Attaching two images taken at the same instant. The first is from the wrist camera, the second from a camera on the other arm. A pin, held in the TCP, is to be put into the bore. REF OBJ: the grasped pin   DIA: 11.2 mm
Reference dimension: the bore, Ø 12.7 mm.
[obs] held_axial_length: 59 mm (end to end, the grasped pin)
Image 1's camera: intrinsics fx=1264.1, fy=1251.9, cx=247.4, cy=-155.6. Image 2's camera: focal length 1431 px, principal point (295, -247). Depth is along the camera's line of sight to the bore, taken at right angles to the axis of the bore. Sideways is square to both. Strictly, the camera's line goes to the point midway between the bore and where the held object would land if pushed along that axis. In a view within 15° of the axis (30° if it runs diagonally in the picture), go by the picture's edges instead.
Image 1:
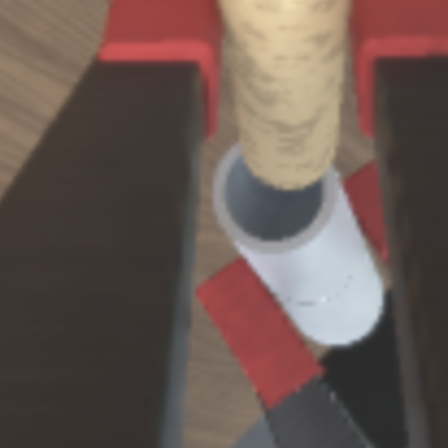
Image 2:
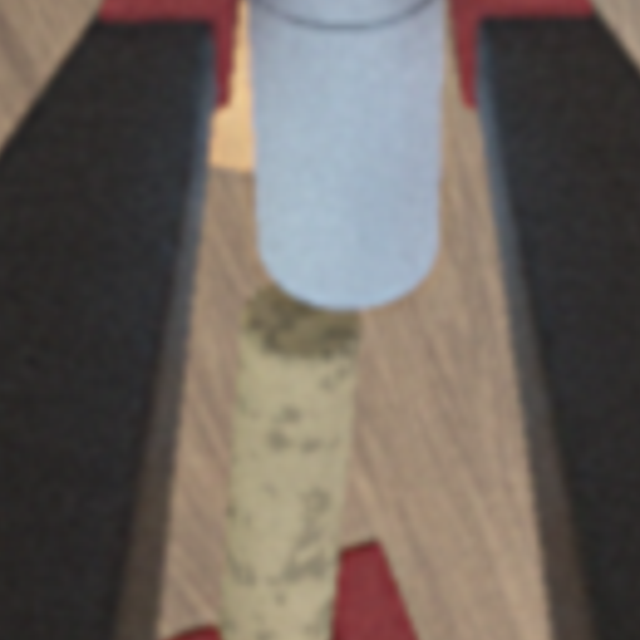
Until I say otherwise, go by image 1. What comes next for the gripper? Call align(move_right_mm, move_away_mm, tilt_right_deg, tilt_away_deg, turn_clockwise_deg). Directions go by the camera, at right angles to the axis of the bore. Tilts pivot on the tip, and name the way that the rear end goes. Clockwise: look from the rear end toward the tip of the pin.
align(-4.2, -0.7, -6, 6, 0)
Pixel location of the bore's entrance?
(274, 189)
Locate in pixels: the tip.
(288, 142)
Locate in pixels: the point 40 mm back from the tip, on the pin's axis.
(285, 23)
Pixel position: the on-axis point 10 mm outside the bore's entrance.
(260, 166)
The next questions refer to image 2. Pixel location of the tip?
(302, 316)
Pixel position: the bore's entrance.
(347, 235)
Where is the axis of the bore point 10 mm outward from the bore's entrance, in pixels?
(348, 315)
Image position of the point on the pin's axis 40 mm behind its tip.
(274, 625)
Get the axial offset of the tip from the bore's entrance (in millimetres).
10.5 mm
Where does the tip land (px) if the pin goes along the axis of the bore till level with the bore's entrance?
(299, 233)
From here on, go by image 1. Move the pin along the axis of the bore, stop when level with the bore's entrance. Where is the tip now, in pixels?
(301, 168)
